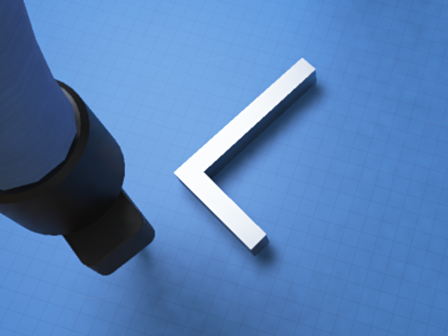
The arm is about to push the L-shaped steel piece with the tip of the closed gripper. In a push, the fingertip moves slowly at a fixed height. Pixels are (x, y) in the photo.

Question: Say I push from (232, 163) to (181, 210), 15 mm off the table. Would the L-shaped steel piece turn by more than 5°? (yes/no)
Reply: no
